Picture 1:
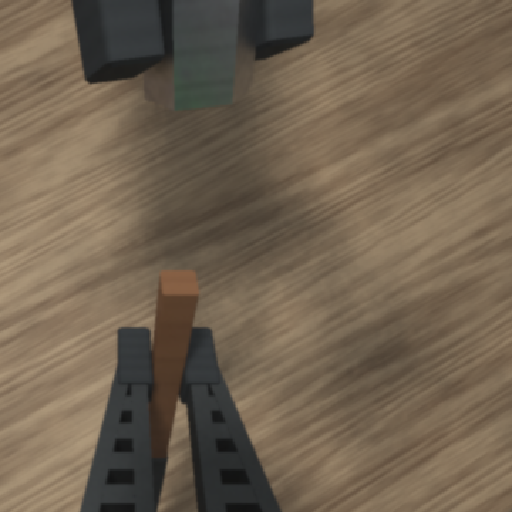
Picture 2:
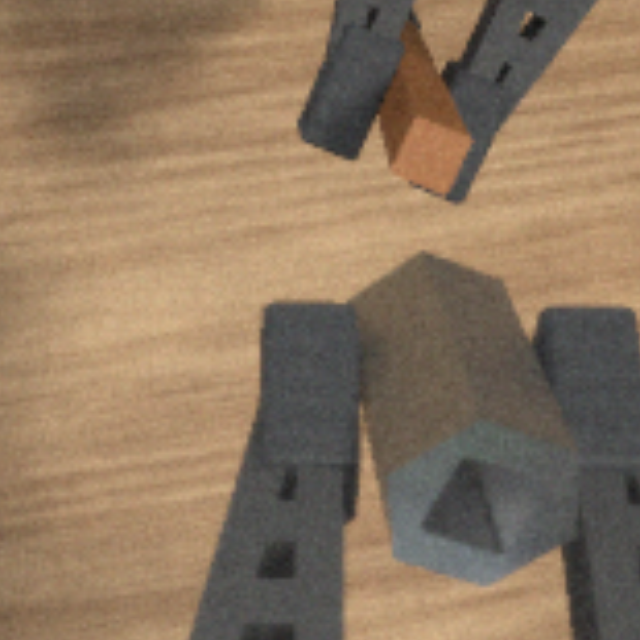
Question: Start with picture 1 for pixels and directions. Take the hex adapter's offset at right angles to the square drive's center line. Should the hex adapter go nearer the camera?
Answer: Yes
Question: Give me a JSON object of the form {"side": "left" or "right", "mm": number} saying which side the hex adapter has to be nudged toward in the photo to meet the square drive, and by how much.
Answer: {"side": "right", "mm": 1}
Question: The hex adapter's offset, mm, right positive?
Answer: -1 mm
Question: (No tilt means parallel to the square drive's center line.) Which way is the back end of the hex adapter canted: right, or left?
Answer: It's canted left.
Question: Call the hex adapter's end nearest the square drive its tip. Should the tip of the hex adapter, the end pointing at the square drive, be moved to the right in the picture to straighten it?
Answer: No
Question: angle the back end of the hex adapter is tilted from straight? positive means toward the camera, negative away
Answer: -3.8°
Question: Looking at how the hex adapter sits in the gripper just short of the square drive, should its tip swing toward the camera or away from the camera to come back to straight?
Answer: Its tip should swing 3.8° away from the camera.
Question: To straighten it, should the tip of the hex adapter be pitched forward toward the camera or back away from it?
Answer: The tip should be pitched back away from the camera.
